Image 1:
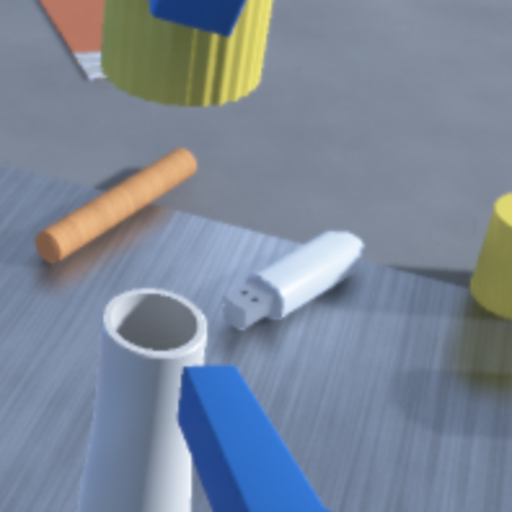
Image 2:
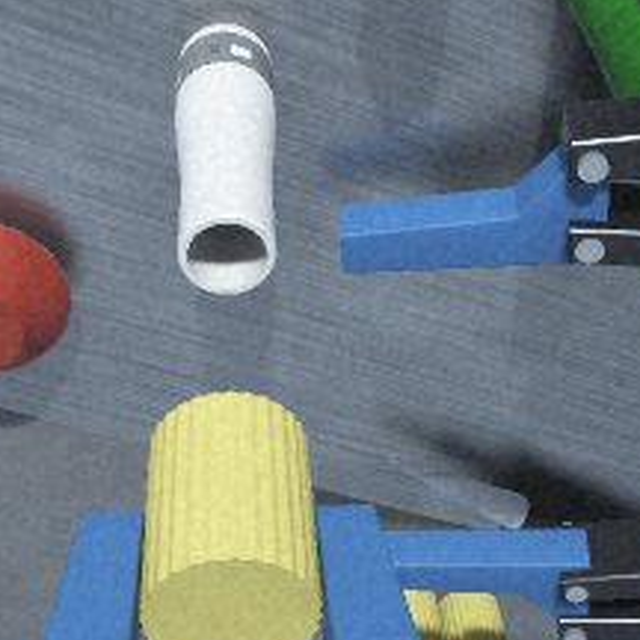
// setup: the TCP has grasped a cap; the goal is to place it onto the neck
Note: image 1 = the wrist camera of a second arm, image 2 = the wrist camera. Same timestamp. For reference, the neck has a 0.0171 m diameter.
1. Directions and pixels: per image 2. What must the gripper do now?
It's lined up and straight, so guide it straight on.
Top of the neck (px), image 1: (154, 320)
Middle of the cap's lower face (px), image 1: (179, 69)
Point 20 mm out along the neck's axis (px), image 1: (165, 220)
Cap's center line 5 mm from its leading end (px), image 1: (182, 36)
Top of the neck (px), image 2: (227, 256)
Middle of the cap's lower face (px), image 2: (229, 449)
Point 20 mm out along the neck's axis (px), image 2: (228, 330)
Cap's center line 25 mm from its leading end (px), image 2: (231, 598)
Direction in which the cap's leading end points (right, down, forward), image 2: [-0.06, -0.59, 0.80]
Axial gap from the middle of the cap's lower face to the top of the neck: 45.6 mm
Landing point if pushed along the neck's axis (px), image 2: (226, 258)
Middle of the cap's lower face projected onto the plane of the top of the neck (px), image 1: (151, 320)
